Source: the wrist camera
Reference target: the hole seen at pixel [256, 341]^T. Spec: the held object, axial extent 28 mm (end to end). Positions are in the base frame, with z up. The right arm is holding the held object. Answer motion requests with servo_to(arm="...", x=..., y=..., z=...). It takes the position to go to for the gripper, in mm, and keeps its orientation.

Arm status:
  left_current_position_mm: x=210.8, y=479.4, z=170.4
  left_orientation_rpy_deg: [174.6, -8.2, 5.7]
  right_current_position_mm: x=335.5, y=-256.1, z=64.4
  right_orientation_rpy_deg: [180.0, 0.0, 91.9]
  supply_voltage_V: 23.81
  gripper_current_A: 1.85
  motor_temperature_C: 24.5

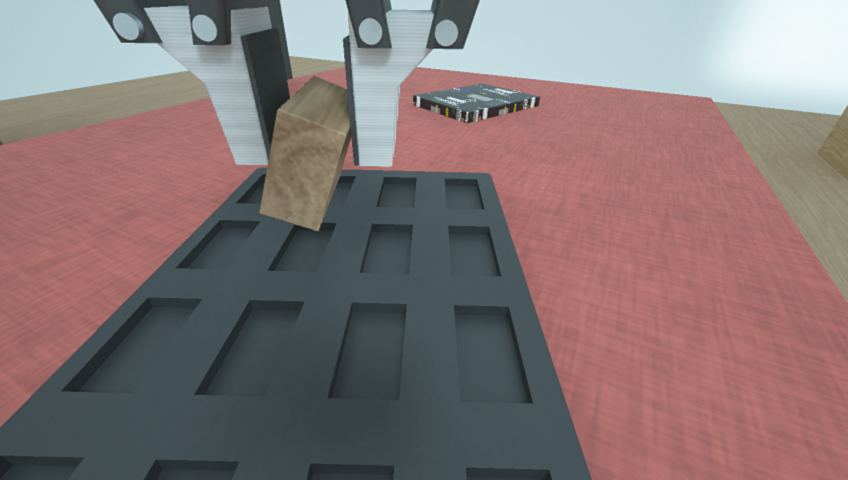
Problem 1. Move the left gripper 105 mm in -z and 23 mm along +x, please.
servo_to(arm="left", x=233.8, y=479.4, z=65.4)
